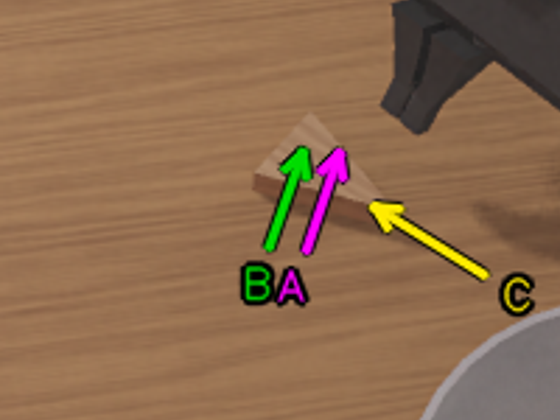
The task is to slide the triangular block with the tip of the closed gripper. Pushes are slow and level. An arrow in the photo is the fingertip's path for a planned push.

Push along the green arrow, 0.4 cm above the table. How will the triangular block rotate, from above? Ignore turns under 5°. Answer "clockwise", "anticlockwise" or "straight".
clockwise
